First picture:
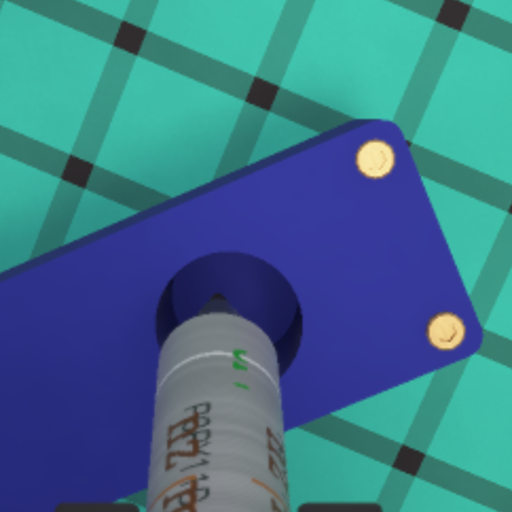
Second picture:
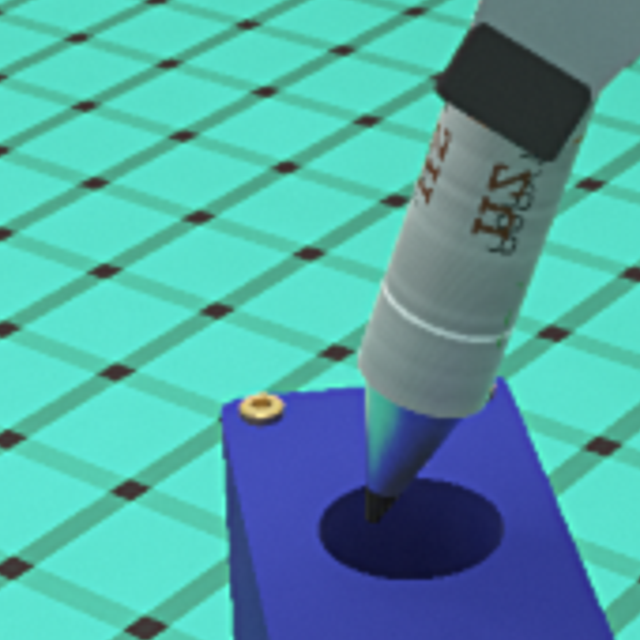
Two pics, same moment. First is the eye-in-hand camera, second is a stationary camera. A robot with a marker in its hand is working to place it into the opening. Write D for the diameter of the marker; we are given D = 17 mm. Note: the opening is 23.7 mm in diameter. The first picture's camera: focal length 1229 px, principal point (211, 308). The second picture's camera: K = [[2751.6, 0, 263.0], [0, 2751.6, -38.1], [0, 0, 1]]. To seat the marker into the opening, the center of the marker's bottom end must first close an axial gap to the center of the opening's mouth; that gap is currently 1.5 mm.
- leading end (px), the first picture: (218, 297)
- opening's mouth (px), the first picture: (228, 325)
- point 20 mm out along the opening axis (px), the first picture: (224, 348)
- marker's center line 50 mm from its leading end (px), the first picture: (218, 480)
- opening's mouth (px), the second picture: (410, 527)
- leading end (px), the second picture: (371, 519)
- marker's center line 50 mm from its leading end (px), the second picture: (491, 183)
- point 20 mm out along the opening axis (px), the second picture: (407, 389)
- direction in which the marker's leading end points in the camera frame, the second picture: [-0.27, 0.88, 0.39]
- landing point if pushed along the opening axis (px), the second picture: (372, 530)
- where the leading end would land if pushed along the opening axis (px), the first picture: (218, 296)
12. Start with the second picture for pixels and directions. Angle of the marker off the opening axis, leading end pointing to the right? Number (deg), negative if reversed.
-18
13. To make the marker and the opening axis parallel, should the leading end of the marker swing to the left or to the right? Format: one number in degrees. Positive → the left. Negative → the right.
-18
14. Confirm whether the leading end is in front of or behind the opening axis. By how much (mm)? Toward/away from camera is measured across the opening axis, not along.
0 mm
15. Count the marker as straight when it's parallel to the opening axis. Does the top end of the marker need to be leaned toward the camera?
No
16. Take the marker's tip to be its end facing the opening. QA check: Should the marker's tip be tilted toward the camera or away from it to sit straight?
The tip should be tilted 2° toward the camera.
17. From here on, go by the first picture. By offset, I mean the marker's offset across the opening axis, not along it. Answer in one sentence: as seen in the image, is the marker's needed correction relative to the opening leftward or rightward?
Its needed correction is rightward.
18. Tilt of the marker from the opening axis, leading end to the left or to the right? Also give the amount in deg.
left, 2°
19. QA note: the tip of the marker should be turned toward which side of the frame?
Right
